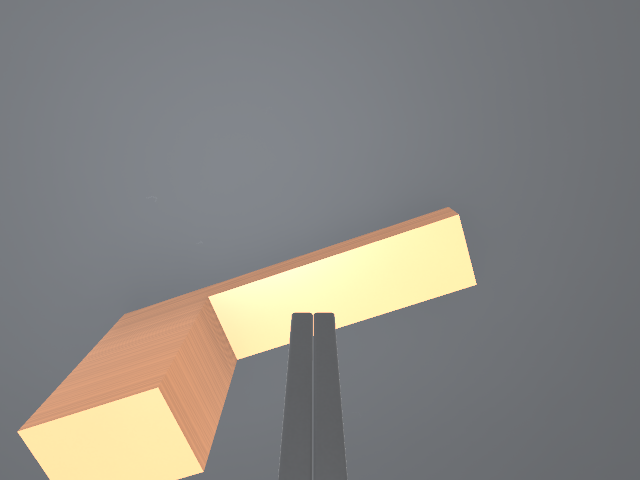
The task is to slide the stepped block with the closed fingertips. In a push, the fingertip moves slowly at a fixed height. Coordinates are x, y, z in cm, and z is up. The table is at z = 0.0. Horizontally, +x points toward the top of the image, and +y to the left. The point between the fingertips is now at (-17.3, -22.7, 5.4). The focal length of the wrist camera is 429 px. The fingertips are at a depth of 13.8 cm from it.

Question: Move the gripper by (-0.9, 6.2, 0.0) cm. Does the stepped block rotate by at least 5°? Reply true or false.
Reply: true

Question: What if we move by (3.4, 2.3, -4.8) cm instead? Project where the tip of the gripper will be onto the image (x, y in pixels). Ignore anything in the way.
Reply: (254, 197)

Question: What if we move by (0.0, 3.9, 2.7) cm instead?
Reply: (162, 385)
